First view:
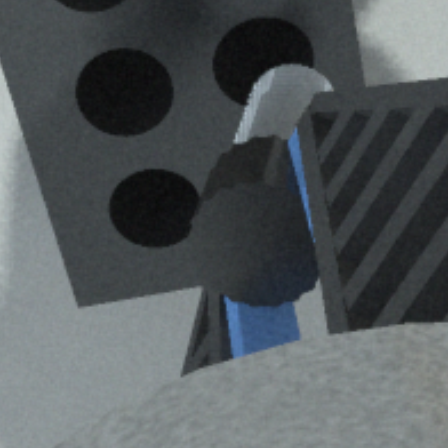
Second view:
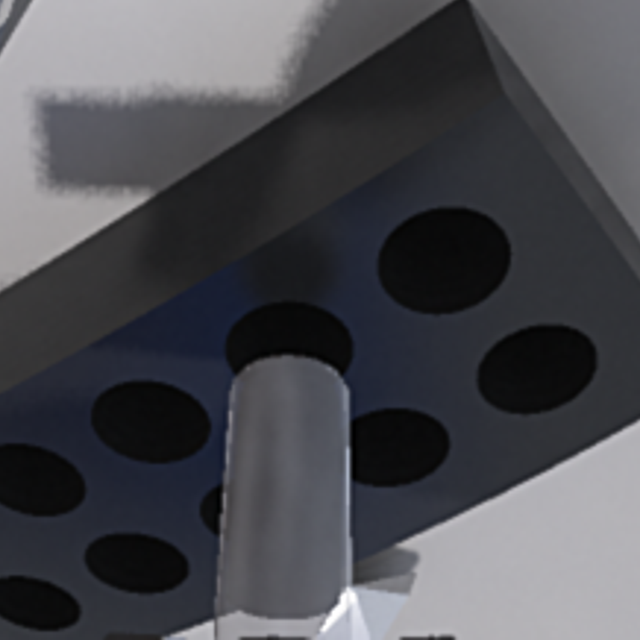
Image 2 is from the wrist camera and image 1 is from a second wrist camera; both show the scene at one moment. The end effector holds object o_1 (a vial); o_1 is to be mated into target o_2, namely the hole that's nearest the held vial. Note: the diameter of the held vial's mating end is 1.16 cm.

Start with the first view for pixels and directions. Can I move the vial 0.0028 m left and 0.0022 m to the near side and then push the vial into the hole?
No. Tilt the vial's rear end 9° right and 9° to the far side, pivoting on its tip. Then make that move, and slide it straight in.
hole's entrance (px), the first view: (263, 63)
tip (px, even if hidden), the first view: (293, 103)
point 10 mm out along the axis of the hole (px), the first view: (269, 94)
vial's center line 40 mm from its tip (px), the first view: (261, 234)
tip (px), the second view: (289, 385)
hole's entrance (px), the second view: (289, 351)
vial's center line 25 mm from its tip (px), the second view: (283, 612)
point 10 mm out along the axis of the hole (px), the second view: (289, 413)
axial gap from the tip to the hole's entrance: 0.0096 m
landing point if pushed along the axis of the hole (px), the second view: (289, 326)
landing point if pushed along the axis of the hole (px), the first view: (286, 73)
